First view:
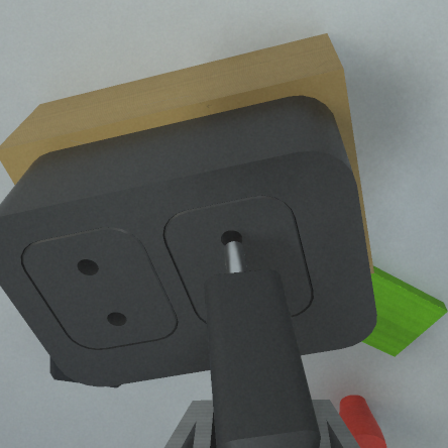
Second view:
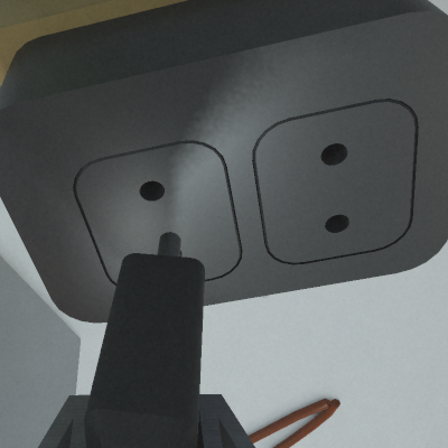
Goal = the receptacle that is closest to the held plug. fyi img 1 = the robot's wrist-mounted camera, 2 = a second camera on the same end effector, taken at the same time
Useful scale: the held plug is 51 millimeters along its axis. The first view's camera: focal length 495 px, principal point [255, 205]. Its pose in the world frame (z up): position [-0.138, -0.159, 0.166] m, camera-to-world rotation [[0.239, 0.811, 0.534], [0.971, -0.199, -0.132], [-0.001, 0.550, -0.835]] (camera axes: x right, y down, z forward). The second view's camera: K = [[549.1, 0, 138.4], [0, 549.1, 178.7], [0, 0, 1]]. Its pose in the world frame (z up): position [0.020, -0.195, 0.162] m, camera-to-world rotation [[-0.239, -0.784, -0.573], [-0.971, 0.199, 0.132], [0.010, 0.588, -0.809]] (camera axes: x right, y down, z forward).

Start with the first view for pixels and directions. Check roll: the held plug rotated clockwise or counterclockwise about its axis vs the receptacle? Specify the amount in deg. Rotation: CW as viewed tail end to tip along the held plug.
clockwise, 13°
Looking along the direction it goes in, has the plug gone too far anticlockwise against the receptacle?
No
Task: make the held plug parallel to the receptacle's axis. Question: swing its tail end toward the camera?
yes
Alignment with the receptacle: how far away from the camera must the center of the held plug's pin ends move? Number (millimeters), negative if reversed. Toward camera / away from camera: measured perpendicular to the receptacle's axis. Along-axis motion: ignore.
5.5
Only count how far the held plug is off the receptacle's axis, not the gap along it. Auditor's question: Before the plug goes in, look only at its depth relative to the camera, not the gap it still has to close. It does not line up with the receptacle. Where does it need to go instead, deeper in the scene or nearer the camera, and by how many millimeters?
Deeper in the scene, 5.5 mm
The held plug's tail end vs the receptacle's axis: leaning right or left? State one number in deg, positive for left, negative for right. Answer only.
-8
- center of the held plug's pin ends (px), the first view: [234, 277]
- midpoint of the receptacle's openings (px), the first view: [241, 268]
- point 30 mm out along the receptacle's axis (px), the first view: [238, 365]
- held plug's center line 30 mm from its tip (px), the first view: [252, 395]
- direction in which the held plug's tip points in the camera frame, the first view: [-0.14, -0.61, 0.78]
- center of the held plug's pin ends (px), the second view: [169, 274]
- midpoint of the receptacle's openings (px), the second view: [161, 224]
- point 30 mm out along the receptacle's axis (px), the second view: [169, 335]
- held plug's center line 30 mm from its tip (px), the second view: [154, 394]
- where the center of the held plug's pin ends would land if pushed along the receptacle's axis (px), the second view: [166, 243]
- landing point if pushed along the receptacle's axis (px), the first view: [236, 250]
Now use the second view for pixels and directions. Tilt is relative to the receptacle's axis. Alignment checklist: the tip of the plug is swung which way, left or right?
right
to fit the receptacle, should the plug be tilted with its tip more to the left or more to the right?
left
